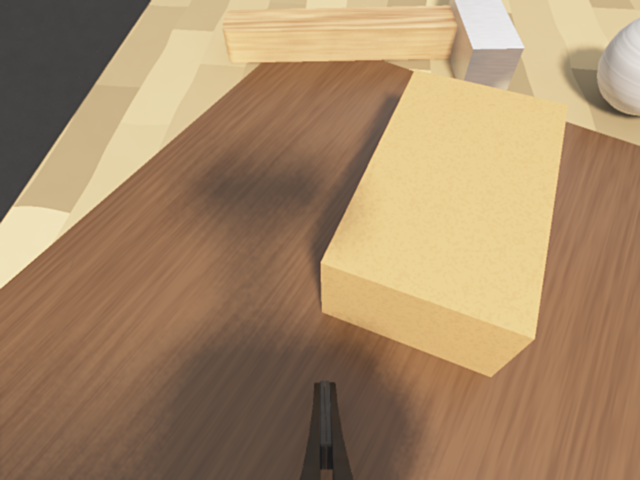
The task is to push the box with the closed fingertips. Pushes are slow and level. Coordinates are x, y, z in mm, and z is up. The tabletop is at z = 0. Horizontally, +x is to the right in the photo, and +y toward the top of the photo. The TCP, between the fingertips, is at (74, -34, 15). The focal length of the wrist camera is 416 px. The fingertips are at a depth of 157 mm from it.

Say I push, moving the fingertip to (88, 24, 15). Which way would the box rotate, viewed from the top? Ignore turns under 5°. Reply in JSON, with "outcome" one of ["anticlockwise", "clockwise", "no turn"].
{"outcome": "clockwise"}
